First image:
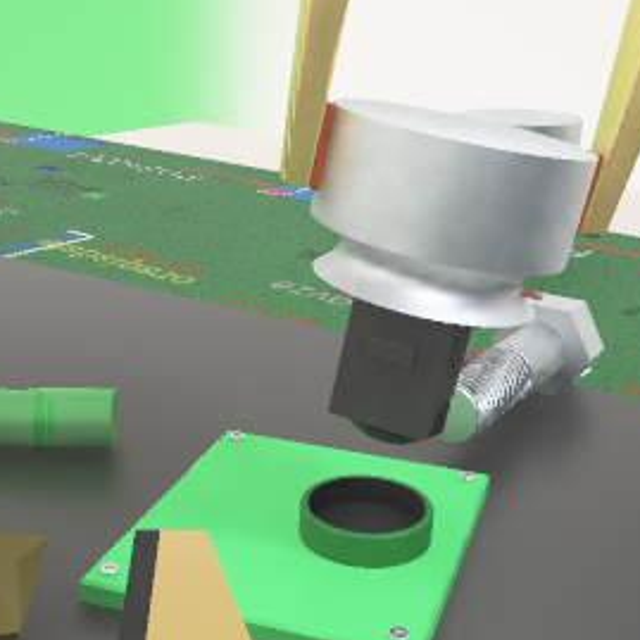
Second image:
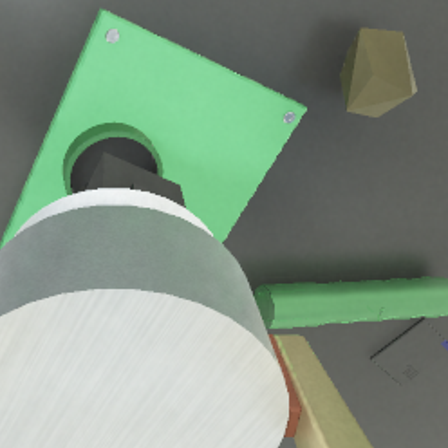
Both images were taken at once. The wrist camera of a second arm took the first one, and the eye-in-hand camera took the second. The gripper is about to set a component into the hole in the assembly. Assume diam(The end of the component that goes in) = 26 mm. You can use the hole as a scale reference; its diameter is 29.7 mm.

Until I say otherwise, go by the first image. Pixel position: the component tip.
(386, 431)

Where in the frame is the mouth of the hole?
(366, 504)

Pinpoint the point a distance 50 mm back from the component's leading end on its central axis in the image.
(437, 229)

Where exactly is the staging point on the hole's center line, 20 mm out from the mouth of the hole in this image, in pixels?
(371, 431)

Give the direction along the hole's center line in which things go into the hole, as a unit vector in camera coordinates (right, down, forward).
[-0.02, 0.92, 0.40]

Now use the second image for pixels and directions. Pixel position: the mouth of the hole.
(114, 178)

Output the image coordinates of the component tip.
(113, 208)

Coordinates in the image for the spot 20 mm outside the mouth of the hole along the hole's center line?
(126, 208)

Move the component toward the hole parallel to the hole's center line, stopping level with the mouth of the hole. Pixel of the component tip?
(103, 178)

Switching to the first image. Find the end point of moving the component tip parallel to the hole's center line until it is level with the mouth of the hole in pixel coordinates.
(381, 504)

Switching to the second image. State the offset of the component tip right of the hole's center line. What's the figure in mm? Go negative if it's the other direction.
-3.4

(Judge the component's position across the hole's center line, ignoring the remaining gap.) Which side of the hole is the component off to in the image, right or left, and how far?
Left, 3.4 mm

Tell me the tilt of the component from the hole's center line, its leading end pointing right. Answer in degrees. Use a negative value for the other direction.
9

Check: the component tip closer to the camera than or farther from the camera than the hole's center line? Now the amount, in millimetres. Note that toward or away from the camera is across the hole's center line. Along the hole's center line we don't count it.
Closer, 1.4 mm

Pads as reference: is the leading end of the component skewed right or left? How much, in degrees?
0°
